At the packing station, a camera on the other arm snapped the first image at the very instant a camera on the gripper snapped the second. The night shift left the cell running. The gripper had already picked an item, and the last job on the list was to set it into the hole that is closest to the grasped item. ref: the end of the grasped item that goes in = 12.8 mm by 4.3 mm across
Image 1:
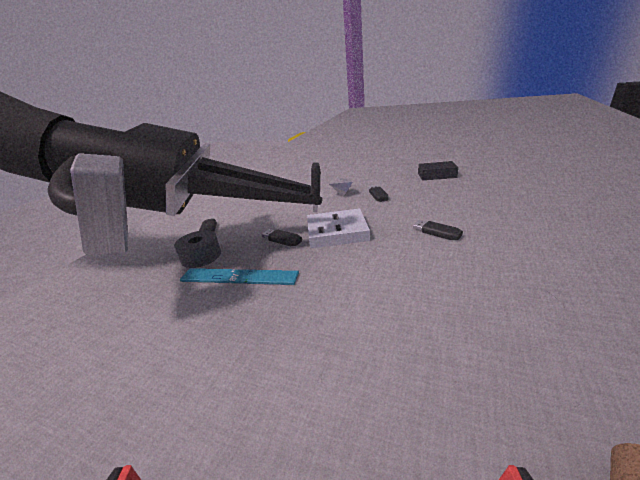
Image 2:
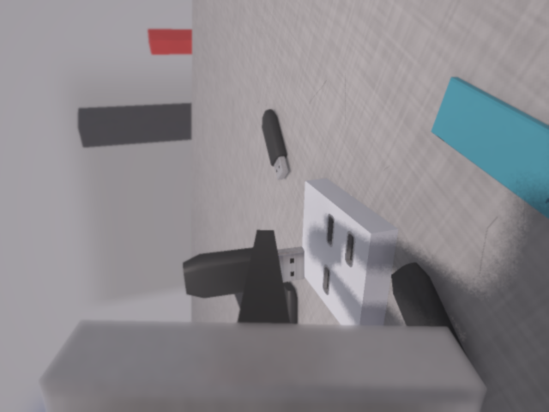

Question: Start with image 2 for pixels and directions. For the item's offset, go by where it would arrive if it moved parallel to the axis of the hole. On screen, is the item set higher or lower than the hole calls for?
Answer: lower
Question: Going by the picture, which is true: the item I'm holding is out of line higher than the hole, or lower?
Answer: lower
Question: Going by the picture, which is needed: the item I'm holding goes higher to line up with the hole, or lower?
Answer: higher
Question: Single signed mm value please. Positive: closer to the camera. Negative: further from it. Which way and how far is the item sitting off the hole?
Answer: 3
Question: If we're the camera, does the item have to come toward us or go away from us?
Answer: away from us
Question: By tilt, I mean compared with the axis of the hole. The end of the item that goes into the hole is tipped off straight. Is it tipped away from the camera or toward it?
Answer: toward
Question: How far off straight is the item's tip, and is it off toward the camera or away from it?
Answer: 8°, toward the camera
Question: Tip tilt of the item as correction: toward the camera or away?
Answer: As correction, the tip should be tilted 8° away from the camera.
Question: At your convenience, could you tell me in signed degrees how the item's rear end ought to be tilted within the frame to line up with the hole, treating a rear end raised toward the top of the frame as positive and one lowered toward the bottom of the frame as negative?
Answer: -3°
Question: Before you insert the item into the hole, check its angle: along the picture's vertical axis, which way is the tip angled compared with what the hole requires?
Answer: Down
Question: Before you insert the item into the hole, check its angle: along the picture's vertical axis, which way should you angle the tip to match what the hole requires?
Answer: Up
